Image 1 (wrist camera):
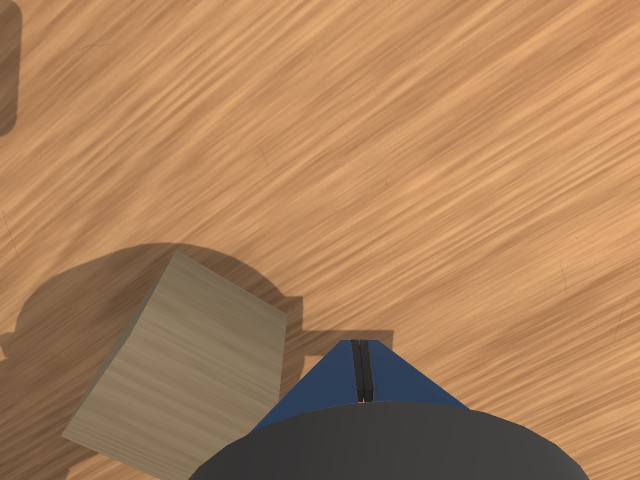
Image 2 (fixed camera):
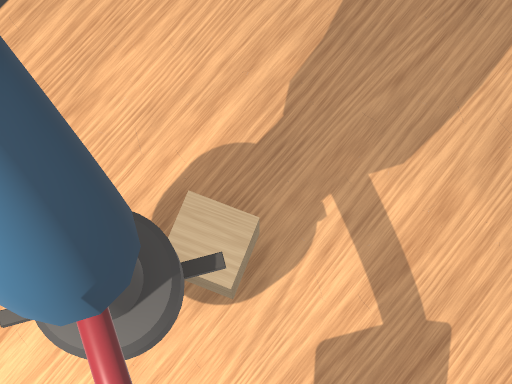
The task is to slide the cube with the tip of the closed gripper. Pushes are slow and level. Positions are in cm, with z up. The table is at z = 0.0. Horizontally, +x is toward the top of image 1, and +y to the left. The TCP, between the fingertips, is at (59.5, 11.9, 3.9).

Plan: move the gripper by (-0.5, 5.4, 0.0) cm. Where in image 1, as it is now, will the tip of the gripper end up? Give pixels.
(170, 358)

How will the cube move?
It slides, and turns counterclockwise by about 25° (seen from above).
